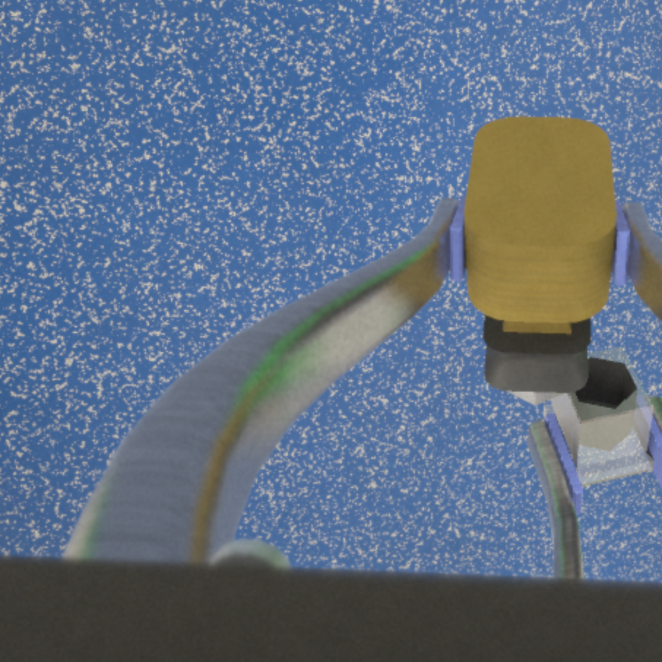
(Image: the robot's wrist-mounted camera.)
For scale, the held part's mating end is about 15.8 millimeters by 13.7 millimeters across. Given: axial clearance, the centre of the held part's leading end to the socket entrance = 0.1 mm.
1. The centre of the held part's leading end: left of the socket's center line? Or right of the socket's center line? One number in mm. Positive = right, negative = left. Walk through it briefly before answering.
Tip at x=535, y=380, socket at x=602, y=382
Gap along the axis ≈ 0.1 mm
Pushed straight in, it lands at x=535, y=380
Its miss has a component of 66.4 px left
Scale that way ≈ 4.32 px/mm
Offset = 66.4 / 4.32 = 15.4 mm
Final answer: -15.4
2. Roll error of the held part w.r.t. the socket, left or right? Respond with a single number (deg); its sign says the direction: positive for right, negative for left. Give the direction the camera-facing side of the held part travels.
-18
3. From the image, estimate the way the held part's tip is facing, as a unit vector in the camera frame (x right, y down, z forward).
[0.00, 0.78, 0.62]
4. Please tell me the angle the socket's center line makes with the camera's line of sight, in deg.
42
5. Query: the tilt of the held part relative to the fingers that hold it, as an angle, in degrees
69
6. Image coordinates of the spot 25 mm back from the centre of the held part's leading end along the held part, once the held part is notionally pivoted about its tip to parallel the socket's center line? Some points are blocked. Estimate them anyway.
x=537, y=301
